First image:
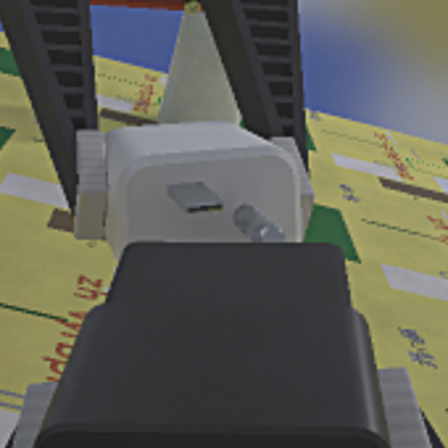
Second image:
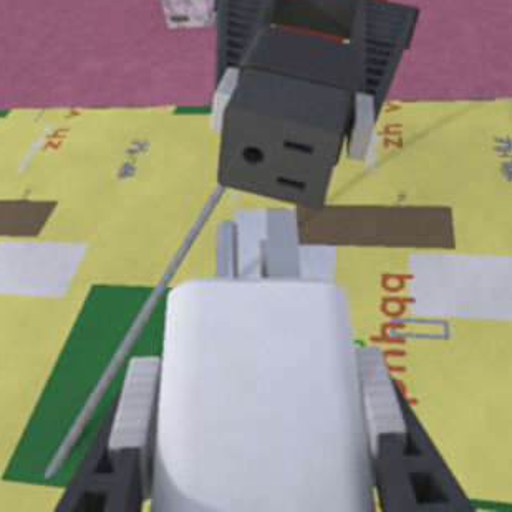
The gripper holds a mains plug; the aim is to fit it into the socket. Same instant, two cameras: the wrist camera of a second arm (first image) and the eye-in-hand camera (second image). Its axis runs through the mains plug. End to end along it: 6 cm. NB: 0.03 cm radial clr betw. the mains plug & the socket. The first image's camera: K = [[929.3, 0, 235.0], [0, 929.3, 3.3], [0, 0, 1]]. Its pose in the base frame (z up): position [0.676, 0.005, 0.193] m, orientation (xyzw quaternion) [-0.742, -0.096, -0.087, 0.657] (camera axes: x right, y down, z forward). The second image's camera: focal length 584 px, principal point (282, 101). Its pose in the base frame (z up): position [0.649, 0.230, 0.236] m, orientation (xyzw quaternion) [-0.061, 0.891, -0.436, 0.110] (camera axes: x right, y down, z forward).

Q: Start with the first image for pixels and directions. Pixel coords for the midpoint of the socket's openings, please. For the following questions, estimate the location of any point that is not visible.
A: (233, 336)
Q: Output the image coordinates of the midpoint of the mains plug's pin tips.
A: (237, 244)
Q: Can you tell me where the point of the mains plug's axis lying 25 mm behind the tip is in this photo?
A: (205, 211)
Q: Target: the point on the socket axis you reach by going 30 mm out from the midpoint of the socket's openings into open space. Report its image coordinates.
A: (242, 242)
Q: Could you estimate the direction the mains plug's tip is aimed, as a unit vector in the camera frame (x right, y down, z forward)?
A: [0.24, 0.00, -0.97]
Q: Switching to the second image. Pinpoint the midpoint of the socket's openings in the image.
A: (275, 161)
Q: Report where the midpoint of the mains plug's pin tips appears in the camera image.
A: (253, 225)
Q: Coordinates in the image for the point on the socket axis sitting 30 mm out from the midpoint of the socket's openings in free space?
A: (244, 250)
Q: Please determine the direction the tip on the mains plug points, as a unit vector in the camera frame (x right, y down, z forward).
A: [-0.05, -0.73, 0.68]
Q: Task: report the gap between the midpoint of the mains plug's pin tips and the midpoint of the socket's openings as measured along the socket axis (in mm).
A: 24
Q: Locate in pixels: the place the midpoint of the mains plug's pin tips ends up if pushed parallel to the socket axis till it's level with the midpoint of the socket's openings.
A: (277, 155)
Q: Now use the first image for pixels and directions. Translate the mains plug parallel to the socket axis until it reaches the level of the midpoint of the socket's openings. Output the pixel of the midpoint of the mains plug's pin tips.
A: (230, 321)
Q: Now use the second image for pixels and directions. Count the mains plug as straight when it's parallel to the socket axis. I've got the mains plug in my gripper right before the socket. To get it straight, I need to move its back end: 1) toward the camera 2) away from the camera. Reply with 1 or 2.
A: 1
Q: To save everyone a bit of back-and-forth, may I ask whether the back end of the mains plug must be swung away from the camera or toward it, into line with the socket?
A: Toward
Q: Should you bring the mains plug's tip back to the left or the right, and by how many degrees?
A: The right, 18°
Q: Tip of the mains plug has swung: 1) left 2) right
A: 1
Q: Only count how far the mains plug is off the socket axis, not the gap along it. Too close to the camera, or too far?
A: Too close.
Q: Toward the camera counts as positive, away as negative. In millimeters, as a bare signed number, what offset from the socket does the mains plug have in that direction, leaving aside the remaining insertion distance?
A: 2
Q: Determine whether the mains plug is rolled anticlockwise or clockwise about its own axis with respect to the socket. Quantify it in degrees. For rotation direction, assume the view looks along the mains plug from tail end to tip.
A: 1° clockwise
